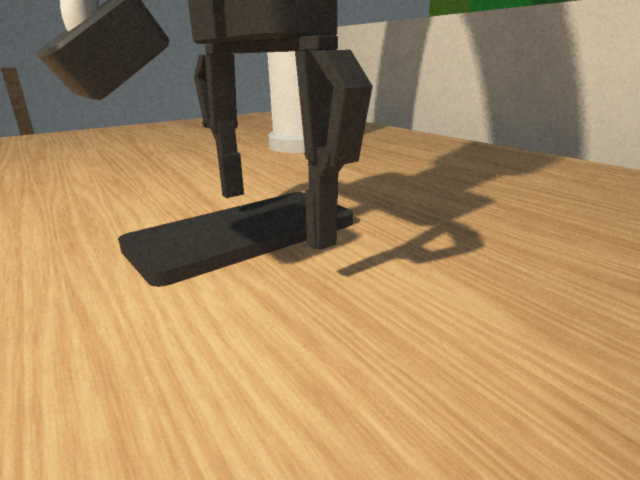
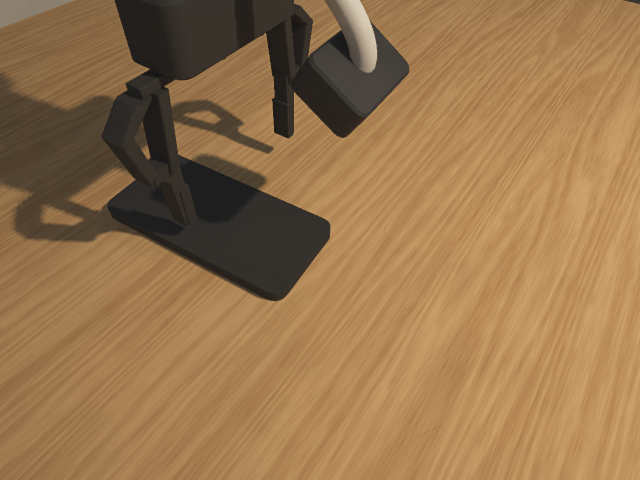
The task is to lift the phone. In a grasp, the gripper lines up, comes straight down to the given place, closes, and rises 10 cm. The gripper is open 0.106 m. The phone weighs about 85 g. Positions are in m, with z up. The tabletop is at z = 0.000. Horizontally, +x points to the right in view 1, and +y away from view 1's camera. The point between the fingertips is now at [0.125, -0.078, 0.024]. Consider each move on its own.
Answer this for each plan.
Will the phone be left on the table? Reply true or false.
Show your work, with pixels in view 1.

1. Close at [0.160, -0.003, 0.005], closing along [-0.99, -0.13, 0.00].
Open fingertips: [259, 208] and [386, 200]
Their height above the table: 0.005 m
Way in: a finger hits the phone at [250, 207].
Answer: true

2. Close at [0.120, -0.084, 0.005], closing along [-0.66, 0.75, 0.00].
Open fingertips: [222, 224] and [315, 272]
Their height above the table: 0.005 m
Way in: a finger hits the phone at [225, 215].
Answer: true

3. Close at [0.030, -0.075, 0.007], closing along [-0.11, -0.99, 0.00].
Open fingertips: [83, 277] and [165, 213]
Their height above the table: 0.007 m
Way in: clear.
The fingers overlap it by 0.002 m from their tips.
They meet a corner or a slope.
That's too steep for friction to hold.
Answer: true

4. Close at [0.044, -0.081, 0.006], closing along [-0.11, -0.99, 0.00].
Open fingertips: [102, 284] and [180, 216]
Their height above the table: 0.006 m
Way in: clear.
The fingers overlap it by 0.003 m from their tips.
They meet a corner or a slope.
That's too steep for friction to hold.
Answer: true
